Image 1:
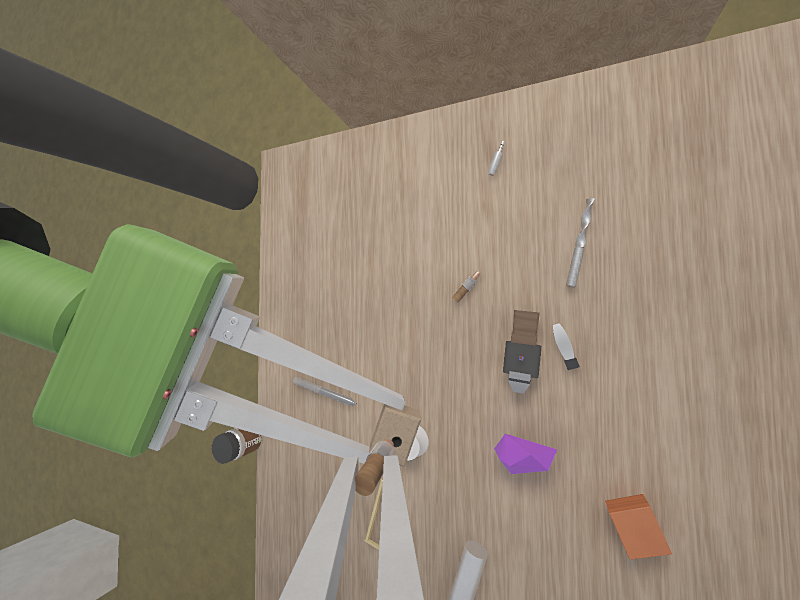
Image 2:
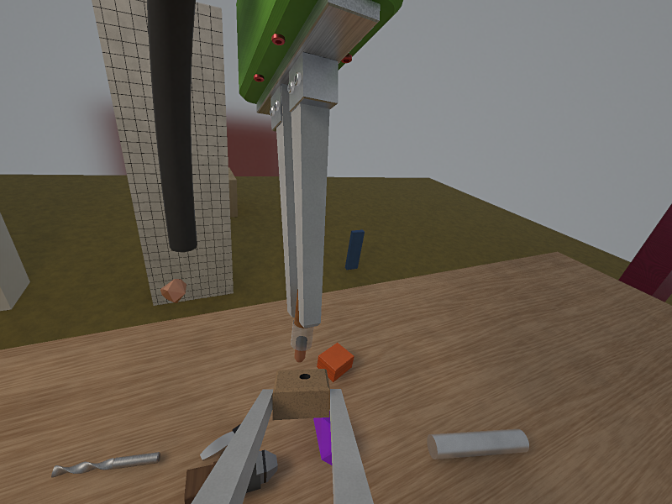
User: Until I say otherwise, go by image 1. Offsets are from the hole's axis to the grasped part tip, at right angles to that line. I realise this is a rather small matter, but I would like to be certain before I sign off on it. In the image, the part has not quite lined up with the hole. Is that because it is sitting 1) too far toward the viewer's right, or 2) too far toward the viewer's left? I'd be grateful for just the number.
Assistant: 2
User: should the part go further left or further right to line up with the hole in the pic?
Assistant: further right
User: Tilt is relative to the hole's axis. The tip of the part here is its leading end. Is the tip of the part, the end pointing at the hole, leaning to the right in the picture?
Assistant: Yes
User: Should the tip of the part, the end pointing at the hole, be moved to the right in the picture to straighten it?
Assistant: No
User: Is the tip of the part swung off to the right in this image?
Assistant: Yes.
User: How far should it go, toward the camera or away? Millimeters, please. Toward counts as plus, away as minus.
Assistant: -5 mm
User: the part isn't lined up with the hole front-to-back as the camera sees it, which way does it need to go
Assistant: back, away from the camera
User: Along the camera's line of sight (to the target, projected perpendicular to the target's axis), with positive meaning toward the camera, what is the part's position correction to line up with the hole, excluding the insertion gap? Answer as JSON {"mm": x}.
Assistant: {"mm": -5}
